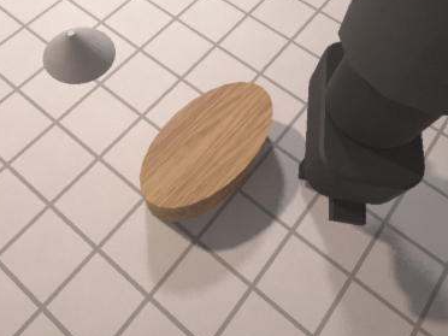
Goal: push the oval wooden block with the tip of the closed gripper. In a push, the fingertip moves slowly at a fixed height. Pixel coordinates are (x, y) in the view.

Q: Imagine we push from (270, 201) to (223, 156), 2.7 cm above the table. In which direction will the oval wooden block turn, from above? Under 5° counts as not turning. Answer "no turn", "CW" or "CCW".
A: no turn
